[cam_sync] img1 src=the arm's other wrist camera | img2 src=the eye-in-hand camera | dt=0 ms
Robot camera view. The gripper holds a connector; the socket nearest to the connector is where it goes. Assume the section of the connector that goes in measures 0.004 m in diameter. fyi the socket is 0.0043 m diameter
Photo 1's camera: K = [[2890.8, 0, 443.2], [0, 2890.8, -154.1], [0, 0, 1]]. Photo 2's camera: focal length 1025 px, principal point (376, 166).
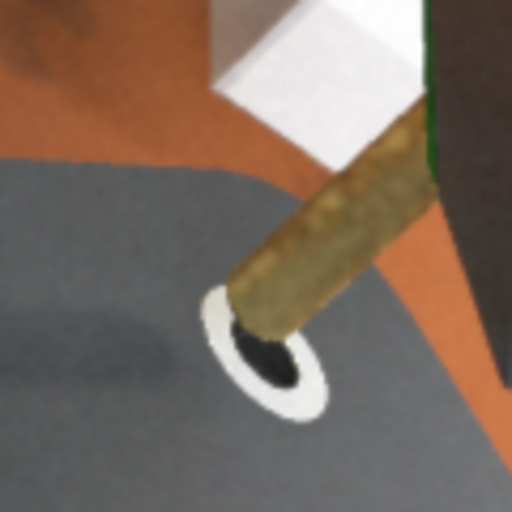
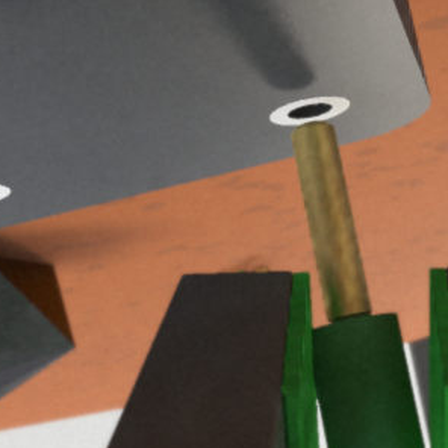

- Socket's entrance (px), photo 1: (264, 353)
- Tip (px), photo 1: (250, 313)
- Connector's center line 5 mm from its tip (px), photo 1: (323, 245)
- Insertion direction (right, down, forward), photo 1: [-0.68, 0.66, 0.33]
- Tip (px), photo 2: (311, 125)
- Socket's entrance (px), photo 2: (309, 110)
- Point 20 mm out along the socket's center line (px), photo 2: (352, 321)
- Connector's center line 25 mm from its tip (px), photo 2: (367, 405)
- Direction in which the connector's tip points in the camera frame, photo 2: [-0.20, -0.95, 0.23]
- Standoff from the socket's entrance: 2 mm
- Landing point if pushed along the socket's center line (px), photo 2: (306, 99)
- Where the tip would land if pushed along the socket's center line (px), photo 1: (214, 346)
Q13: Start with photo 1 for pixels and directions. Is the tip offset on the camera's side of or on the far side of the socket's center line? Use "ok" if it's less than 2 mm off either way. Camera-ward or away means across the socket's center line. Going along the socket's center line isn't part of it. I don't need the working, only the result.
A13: Camera's side
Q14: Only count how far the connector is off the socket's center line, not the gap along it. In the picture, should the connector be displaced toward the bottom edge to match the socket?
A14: Yes
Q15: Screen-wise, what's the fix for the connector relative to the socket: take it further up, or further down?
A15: Take it further down on the screen.
